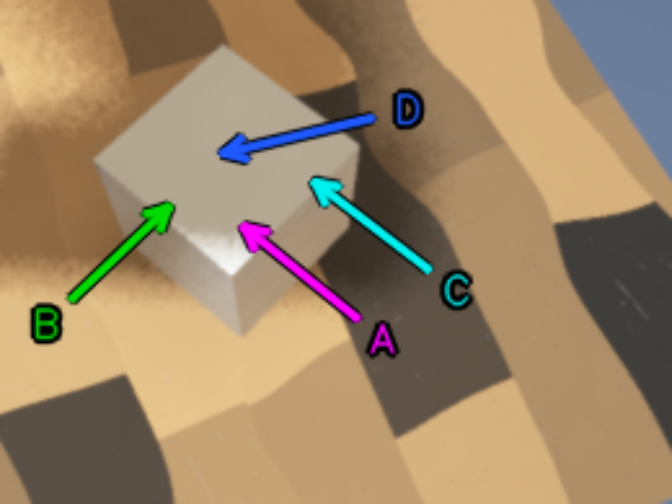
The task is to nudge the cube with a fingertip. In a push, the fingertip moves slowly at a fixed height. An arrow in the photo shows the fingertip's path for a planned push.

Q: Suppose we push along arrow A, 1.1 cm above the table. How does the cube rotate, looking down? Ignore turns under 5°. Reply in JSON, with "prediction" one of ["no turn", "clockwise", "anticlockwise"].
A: {"prediction": "no turn"}
